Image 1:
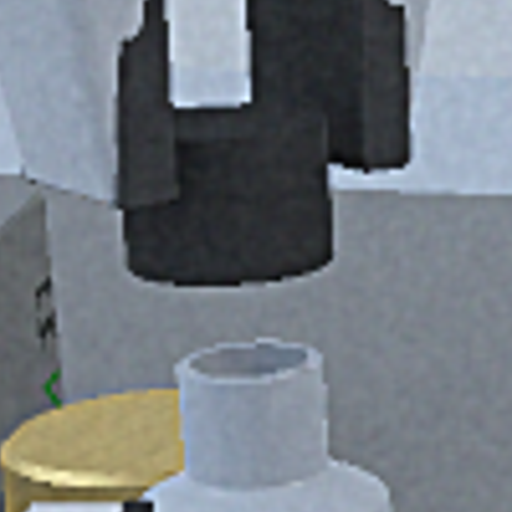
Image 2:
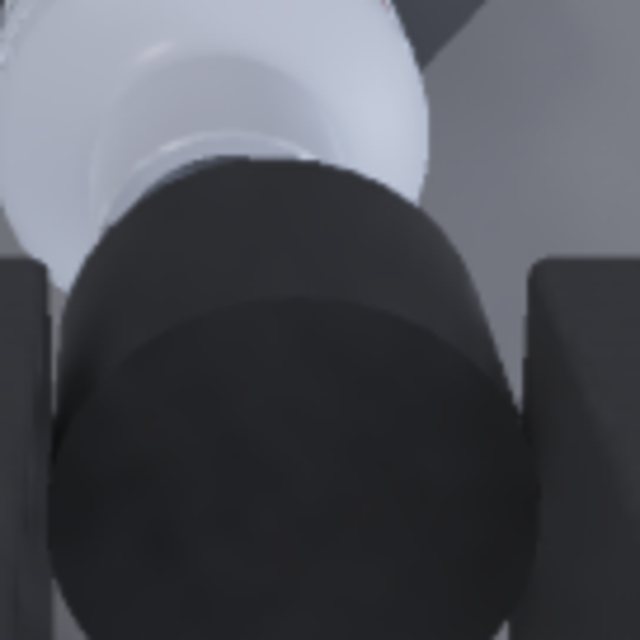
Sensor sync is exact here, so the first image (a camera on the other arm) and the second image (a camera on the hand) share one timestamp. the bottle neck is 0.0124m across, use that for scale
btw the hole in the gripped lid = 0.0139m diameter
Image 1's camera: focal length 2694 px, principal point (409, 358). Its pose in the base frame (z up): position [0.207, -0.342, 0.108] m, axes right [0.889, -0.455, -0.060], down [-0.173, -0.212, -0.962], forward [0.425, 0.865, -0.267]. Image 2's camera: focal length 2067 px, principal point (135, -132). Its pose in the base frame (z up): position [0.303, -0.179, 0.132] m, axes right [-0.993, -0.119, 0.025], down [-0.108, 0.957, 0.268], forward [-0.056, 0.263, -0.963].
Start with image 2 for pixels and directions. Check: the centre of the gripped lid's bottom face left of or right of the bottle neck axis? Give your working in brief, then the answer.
Leading end at (271, 351), bottle neck at (228, 259)
Gap along the axis ≈ 8.7 mm
Pushed straight on, it lands at (254, 256)
Its miss has a component of 26.0 px right
Scale that way ≈ 22.28 px/mm
Offset = 26.0 / 22.28 = 1.2 mm
Answer: right
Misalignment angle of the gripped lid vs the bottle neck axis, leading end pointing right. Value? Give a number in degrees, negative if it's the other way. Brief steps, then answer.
Leading end at (271, 351)
10 mm back along its center line: (288, 488)
If it were straight, that would be at (295, 488)
The difference has a component of 6.9 px left
At about 27.64 px/mm, that's 6.9 / 27.64 = 0.2 mm
Its rear end leans asin(0.2 / 10) = 1° that way, so its leading end points right
Answer: 1
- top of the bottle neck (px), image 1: (249, 360)
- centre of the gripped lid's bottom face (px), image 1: (230, 263)
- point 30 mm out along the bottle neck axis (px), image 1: (221, 8)
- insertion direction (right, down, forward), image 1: [0.06, 0.96, 0.27]
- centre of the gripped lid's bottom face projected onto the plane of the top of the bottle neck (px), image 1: (238, 363)
